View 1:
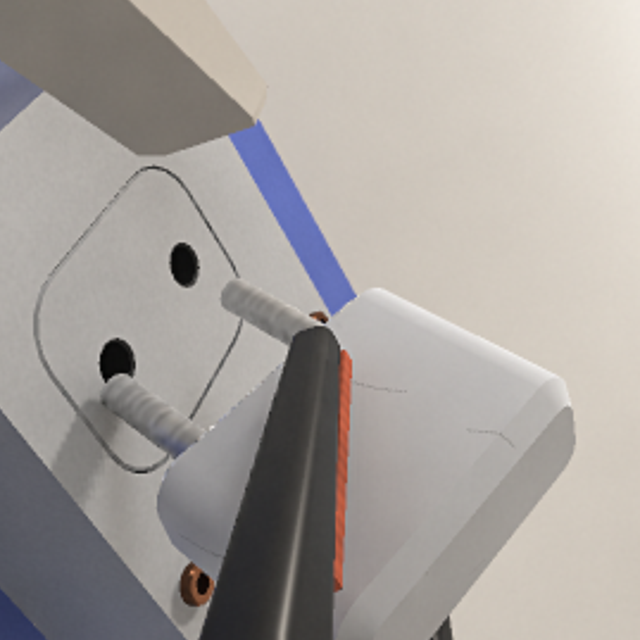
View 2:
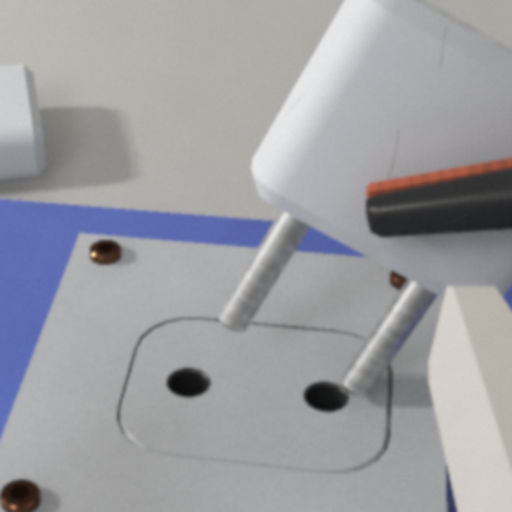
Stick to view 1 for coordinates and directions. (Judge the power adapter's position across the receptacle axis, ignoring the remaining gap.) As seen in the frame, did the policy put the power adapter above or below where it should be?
Below
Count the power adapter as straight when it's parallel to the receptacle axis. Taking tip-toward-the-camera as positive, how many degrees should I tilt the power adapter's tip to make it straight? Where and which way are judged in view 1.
12 degrees
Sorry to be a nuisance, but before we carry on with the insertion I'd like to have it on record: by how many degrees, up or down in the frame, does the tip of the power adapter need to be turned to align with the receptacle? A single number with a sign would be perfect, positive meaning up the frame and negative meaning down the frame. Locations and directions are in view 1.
-29°
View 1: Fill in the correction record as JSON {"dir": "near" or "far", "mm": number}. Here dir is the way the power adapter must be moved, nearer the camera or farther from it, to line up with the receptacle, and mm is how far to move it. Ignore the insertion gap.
{"dir": "far", "mm": 3}
